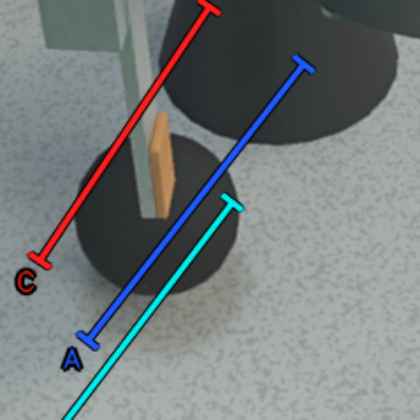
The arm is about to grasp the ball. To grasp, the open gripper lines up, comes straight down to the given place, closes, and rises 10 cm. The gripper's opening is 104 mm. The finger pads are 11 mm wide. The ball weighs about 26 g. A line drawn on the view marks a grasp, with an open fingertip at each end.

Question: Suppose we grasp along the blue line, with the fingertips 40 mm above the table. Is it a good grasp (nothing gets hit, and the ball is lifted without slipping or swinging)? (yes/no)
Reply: no
